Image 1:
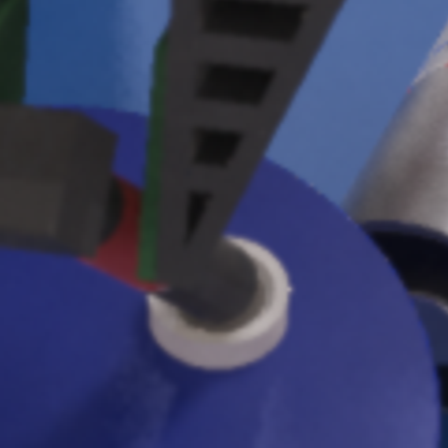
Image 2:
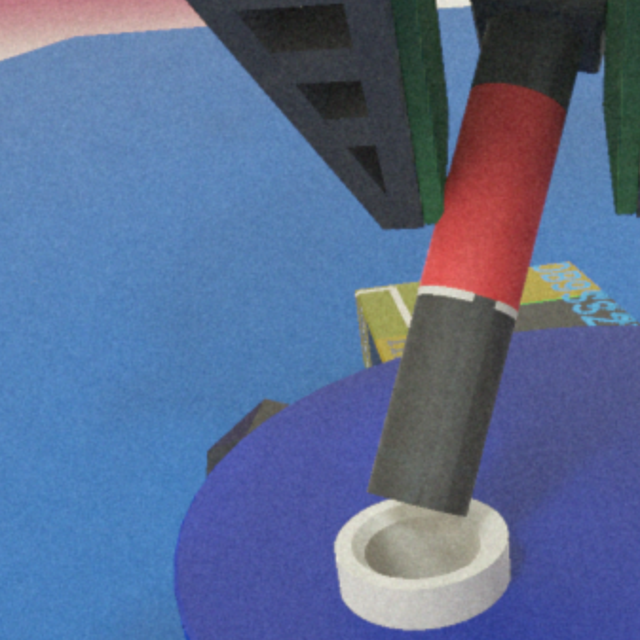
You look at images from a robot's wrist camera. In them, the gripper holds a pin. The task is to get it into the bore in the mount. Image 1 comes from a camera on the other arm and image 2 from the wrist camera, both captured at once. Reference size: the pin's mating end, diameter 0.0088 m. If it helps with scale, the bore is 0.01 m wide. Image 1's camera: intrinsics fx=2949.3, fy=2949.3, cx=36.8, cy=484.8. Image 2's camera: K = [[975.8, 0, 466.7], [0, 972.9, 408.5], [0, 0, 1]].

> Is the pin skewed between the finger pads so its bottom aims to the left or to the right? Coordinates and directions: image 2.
left
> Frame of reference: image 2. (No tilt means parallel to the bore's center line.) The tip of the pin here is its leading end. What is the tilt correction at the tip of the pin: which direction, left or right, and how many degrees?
Right, 20°
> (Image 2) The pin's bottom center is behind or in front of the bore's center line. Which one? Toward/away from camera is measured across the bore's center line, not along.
behind
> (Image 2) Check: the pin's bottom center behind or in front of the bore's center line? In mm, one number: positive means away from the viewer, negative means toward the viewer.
1.2
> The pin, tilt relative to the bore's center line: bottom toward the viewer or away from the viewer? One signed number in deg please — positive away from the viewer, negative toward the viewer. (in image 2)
-28
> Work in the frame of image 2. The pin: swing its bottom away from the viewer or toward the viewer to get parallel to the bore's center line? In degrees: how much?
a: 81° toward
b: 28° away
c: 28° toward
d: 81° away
b
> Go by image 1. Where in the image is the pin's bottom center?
(218, 282)
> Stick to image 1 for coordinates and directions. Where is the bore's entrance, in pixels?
(218, 289)
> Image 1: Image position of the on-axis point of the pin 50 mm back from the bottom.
(18, 173)
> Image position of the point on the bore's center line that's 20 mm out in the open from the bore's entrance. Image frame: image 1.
(217, 161)
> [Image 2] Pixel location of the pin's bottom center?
(416, 504)
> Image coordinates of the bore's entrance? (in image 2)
(421, 537)
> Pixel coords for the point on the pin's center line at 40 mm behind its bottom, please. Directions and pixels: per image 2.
(528, 63)
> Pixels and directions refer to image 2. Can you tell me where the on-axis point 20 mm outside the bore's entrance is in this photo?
(399, 318)
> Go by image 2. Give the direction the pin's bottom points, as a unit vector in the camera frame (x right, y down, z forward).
[-0.24, 0.97, -0.07]
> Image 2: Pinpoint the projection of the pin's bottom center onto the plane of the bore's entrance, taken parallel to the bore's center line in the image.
(419, 530)
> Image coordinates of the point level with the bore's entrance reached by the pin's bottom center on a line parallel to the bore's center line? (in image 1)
(218, 298)
